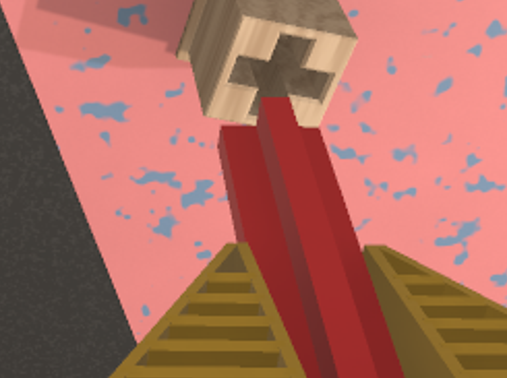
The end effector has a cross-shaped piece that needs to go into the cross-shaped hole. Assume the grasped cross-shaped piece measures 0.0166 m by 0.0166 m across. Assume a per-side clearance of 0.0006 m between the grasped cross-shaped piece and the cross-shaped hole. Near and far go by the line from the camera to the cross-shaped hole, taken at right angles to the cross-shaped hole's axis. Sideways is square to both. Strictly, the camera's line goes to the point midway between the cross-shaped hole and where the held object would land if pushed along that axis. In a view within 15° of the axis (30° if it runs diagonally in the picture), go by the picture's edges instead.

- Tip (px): (267, 133)
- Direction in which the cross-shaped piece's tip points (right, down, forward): [0.00, -0.59, 0.80]
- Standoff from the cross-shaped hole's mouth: 14.8 mm
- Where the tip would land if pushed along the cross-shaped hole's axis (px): (251, 87)

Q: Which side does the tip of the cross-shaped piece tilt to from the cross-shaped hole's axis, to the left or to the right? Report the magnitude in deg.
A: Right, 2°

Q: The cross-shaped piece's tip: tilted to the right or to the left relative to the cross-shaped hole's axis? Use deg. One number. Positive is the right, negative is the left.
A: 2

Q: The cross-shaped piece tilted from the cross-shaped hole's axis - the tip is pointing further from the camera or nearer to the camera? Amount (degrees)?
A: Nearer, 3°

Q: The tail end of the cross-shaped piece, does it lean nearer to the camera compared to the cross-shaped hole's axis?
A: No

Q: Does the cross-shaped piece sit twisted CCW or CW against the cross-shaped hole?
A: It sits twisted 12° CCW.
